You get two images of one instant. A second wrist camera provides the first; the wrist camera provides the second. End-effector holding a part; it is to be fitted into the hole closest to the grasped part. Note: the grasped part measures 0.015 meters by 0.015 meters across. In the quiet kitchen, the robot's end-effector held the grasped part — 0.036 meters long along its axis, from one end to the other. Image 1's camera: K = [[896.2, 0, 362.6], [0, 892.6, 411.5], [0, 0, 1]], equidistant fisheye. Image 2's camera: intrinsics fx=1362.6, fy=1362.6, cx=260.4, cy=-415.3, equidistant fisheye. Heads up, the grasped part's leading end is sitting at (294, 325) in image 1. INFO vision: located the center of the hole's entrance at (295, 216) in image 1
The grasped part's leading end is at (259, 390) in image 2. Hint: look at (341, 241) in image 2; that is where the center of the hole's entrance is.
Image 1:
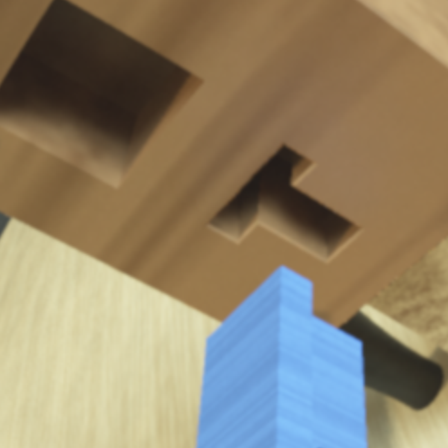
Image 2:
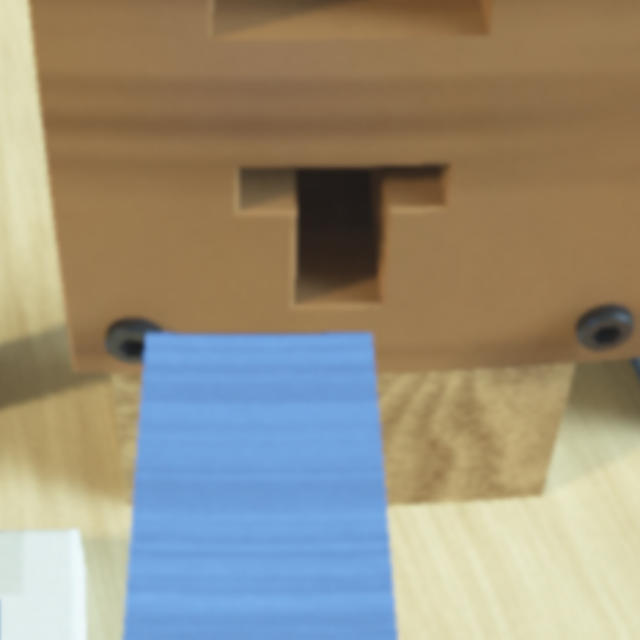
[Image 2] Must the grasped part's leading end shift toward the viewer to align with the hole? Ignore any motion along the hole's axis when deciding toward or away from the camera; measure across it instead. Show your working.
Image 2: tip at (259, 390), hole at (341, 241)
Image 1: tip at (294, 325), hole at (295, 216)
Let g be the gap along the axis, d the offset away from image 2's camera, and s the offset to the right in image 2
s ≈ -6.3 mm
In image 2 it looks 10.7 mm out along the axis: 0.72 g + 0.7 d + 0.03 s = 10.7
In image 1 it looks 0.2 mm across the axis (right is positive): 0.83 d + 0.56 s = 0.2
Solving: g = 10.8 mm, d = 4.5 mm
Answer: yes

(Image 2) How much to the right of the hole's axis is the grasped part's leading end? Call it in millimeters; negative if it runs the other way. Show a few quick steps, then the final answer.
Tip at (259, 390), hole at (341, 241)
Gap along the axis ≈ 10.8 mm
Pushed straight in, it lands at (259, 283)
Its miss has a component of 83.6 px to the left
Scale that way ≈ 13.32 px/mm
Offset = 83.6 / 13.32 = 6.3 mm
Answer: -6.3

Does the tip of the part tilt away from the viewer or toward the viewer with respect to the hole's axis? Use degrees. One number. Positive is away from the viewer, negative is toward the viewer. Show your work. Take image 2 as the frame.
If it were straight, the part would be seen about 52° from end-on
It's seen about 52° from end-on
Its tail end leans 52 - 52 = 0°
Answer: 0
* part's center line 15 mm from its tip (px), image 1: (293, 426)
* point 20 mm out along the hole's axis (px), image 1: (292, 338)
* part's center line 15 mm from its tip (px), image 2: (259, 564)
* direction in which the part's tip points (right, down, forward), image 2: [0.00, -0.31, 0.95]
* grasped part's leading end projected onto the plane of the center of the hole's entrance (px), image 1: (295, 263)

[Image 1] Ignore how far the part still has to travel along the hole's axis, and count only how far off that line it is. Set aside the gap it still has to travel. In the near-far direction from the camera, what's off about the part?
It's too far from the camera.

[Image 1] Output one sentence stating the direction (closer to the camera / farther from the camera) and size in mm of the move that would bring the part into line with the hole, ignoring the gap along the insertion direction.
Move it 7.7 mm closer to the camera.
